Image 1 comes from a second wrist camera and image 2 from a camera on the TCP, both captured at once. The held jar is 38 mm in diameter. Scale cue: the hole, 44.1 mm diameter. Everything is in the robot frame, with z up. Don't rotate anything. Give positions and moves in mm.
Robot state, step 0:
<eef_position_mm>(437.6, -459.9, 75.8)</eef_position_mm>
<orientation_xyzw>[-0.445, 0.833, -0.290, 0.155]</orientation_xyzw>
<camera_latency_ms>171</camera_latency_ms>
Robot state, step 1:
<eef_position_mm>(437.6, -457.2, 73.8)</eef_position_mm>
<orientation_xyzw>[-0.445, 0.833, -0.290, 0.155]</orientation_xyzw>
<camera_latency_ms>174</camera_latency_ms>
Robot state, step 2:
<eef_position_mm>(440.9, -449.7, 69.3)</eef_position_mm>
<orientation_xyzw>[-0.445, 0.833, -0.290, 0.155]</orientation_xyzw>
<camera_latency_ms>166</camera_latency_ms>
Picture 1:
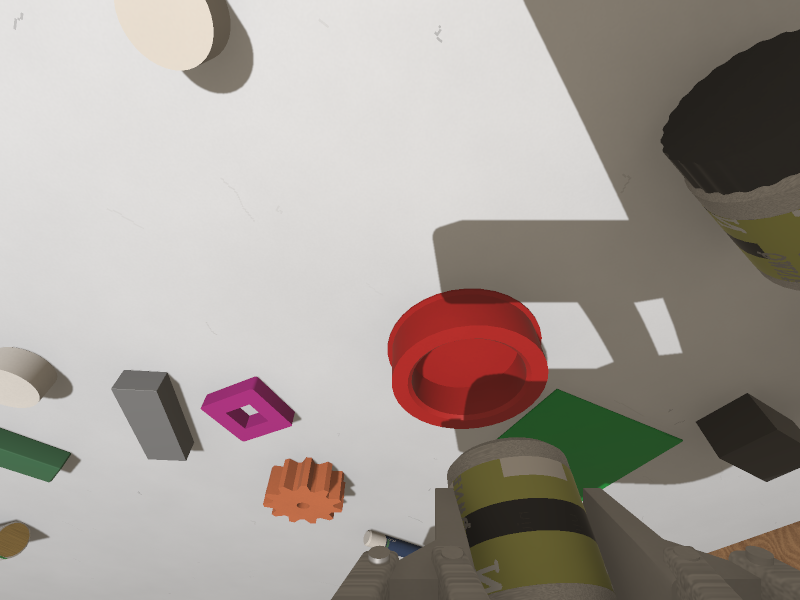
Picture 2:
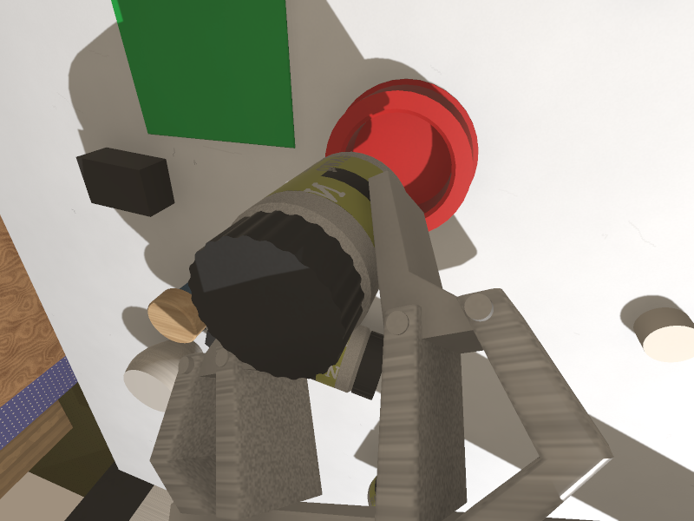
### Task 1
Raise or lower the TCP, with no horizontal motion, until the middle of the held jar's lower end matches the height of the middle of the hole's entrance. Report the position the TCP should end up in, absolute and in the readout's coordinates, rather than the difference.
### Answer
(440.9, -449.7, 36.0)
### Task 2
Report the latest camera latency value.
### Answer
166 ms
